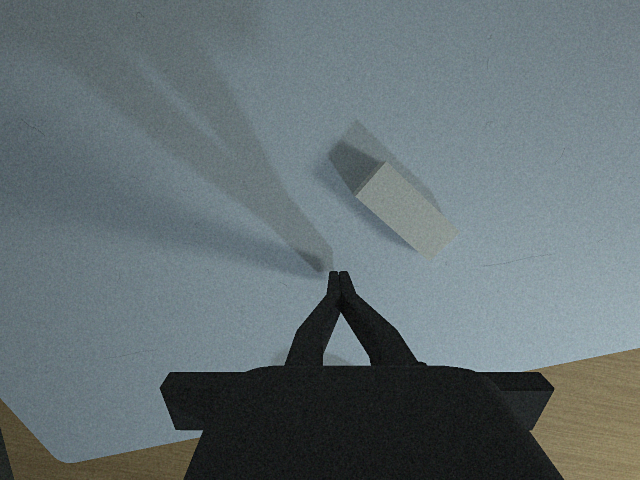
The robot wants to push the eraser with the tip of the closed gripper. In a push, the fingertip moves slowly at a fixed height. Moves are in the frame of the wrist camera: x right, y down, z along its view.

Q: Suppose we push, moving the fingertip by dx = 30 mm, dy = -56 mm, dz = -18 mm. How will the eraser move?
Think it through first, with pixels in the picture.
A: The push goes from [338, 281] to [400, 176].
In the picture, it goes mostly up.
The center of mass is at [405, 212].
The push's line passes left of the center of mass.
Pushing up, left of the center of mass, turns it clockwise.
Answer: It slides, and turns clockwise by about 50° (seen from above).

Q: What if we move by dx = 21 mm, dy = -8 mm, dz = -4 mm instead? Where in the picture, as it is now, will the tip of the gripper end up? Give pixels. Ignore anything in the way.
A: [376, 268]
